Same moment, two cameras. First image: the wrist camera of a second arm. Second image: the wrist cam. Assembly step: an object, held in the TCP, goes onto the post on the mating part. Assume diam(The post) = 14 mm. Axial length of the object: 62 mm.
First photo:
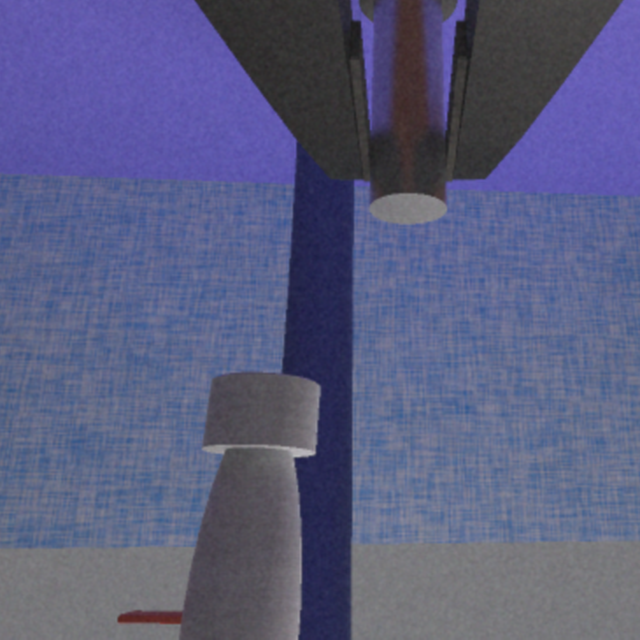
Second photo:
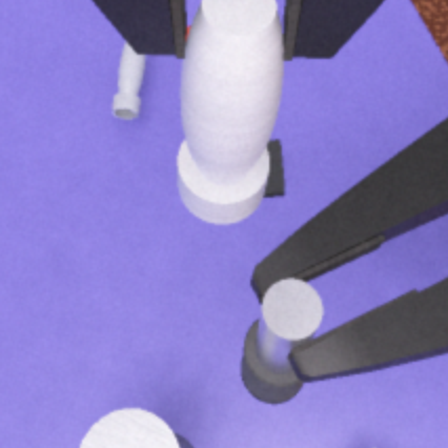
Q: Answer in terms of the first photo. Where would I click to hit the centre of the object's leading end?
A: (266, 383)
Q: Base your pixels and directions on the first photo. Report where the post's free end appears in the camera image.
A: (408, 209)
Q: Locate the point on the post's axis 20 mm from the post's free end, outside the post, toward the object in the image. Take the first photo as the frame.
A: (408, 319)
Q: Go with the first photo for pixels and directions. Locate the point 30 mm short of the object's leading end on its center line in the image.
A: (245, 582)
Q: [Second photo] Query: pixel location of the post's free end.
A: (292, 308)
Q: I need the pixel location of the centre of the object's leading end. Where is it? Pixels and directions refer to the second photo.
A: (221, 183)
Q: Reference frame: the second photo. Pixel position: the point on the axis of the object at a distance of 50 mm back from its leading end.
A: (234, 52)
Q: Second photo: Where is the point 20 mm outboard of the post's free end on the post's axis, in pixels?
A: (299, 285)
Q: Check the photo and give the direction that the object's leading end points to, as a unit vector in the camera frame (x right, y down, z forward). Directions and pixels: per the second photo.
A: [-0.03, 0.52, 0.86]
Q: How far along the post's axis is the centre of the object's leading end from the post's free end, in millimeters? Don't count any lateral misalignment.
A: 29.6 mm
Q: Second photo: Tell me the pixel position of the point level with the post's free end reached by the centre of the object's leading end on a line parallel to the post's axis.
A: (221, 229)
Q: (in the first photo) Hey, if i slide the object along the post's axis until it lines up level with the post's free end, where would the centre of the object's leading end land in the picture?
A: (279, 222)
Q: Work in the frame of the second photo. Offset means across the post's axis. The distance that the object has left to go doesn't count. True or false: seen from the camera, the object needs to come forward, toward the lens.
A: True
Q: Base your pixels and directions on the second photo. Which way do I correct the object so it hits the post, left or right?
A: right
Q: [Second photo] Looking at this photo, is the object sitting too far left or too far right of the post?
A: It's sitting too far left.
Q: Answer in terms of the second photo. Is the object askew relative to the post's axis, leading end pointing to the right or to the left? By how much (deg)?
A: Left, 2°
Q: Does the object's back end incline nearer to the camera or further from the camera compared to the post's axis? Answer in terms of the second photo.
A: Further
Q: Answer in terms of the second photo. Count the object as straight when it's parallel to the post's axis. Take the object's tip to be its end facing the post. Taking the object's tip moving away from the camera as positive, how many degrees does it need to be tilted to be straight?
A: 3°
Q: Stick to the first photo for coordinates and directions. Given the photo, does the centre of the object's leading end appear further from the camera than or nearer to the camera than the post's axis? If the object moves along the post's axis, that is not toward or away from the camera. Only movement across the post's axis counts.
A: Further
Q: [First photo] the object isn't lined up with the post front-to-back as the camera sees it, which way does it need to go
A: forward, toward the camera
